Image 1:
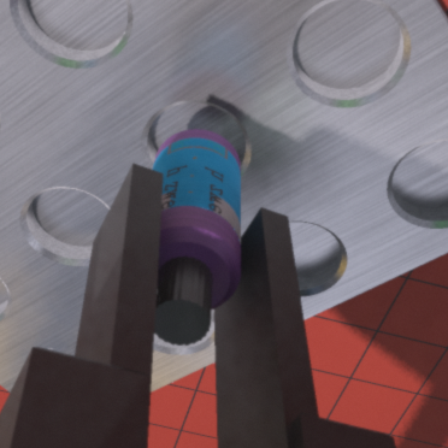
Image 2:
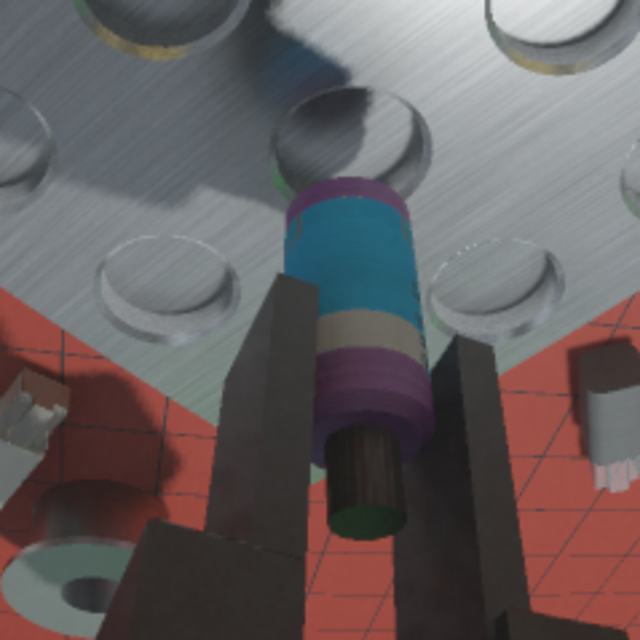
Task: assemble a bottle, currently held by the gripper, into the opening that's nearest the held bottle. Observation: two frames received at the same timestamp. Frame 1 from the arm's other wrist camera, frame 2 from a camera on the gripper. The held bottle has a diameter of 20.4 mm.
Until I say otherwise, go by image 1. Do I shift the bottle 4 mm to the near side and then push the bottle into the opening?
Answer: No. That move goes the wrong way. Swing the bottle's rear end 2° left and 6° to the far side, pivoting on its leading end. Move the bottle 4 mm to the far side. Then guide it straight in.
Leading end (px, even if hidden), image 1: (197, 163)
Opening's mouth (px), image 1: (195, 149)
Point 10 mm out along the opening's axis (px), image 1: (191, 171)
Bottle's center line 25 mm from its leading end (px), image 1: (191, 221)
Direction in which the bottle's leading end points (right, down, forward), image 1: [0.01, -0.48, 0.88]
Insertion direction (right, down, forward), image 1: [0.06, -0.56, 0.83]
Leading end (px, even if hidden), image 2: (347, 214)
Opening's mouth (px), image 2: (350, 156)
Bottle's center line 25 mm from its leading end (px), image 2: (354, 334)
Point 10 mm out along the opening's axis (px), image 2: (356, 191)
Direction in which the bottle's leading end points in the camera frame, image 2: [-0.09, -0.74, 0.67]
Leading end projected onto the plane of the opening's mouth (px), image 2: (340, 172)
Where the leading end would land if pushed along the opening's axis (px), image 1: (202, 138)

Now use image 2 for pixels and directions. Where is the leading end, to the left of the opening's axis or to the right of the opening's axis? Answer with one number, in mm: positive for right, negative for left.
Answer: -2

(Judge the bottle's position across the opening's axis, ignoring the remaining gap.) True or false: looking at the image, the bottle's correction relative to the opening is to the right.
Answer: True
